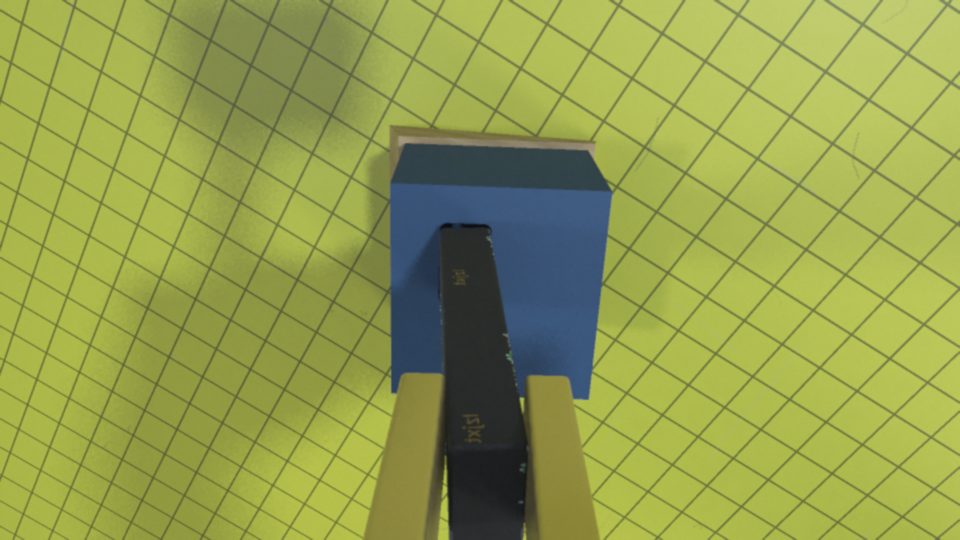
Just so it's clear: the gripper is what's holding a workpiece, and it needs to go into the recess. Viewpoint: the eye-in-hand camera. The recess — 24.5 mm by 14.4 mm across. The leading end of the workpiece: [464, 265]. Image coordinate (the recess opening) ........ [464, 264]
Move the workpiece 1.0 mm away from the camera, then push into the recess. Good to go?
Not yet. Swing the workpiece's rear end 3.6° left and 5.3° toward the camera, pivoting on its tip. Then make that move, and guide it straight in.
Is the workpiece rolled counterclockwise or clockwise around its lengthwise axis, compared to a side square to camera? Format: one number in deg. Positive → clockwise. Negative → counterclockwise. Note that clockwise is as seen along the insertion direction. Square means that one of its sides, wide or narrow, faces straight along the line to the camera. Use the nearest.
5.5
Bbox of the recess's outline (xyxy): [437, 222, 492, 304]
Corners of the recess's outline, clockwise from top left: [439, 222], [492, 224], [488, 304], [437, 303]
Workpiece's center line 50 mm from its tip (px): [475, 372]
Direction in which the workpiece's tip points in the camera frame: [-0.06, -0.47, 0.88]
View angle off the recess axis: 22.3°
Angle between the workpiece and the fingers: 8.7°
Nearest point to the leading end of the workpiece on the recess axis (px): [464, 269]
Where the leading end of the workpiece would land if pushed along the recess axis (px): [464, 261]
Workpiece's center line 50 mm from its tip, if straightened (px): [461, 354]
